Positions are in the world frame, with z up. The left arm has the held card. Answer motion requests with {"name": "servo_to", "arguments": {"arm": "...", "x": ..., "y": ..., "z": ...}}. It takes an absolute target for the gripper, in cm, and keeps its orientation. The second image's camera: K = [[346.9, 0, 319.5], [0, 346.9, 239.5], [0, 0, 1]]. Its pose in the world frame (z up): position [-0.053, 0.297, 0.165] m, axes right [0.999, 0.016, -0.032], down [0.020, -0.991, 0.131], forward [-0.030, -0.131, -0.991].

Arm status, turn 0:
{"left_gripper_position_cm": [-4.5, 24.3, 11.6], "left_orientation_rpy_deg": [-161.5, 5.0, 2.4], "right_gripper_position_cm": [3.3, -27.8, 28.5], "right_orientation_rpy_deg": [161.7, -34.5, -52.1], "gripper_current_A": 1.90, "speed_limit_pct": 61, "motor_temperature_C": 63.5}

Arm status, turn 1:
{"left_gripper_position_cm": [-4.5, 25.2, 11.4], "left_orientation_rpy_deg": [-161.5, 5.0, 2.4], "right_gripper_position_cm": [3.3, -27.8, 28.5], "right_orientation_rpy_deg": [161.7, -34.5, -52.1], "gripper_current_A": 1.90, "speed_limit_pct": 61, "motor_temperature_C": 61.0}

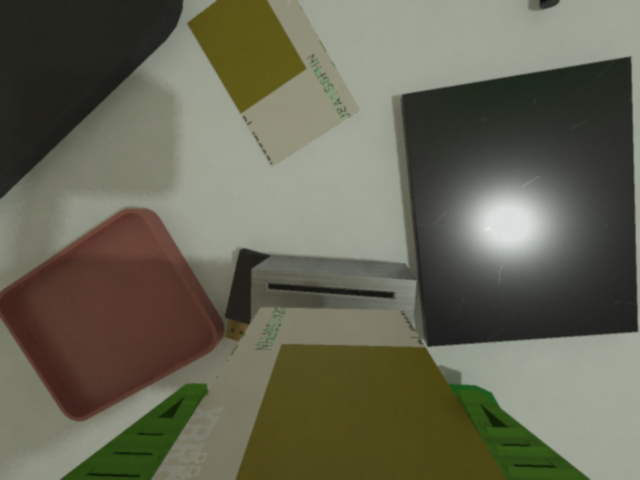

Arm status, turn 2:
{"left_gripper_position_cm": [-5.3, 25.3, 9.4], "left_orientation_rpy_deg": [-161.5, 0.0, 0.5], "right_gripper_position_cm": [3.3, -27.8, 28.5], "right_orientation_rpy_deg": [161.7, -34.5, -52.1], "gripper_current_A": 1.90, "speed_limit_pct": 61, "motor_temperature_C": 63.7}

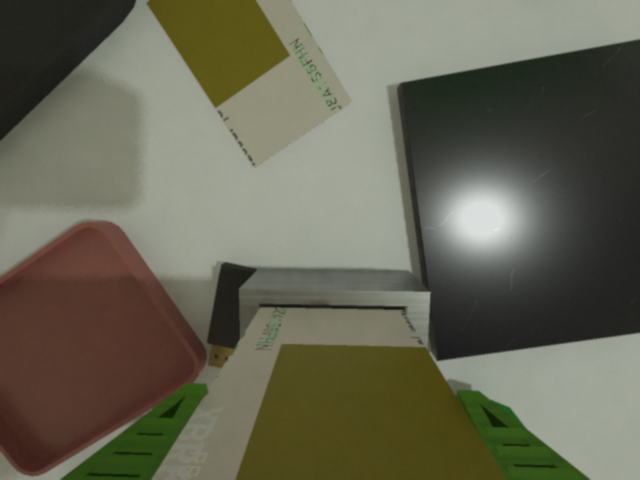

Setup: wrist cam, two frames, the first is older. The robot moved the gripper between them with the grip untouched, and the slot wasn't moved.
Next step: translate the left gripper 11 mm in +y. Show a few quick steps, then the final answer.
Now at [-5.3, 25.3, 9.4]
Move by [0.0, 1.1, 0.0]
x: -5.3 + 0.0 = -5.3
y: 25.3 + 1.1 = 26.4
z: 9.4 + 0.0 = 9.4
Final answer: {"name": "servo_to", "arguments": {"arm": "left", "x": -5.3, "y": 26.4, "z": 9.4}}

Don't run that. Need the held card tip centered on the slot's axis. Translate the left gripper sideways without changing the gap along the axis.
{"name": "servo_to", "arguments": {"arm": "left", "x": -5.3, "y": 25.3, "z": 9.4}}
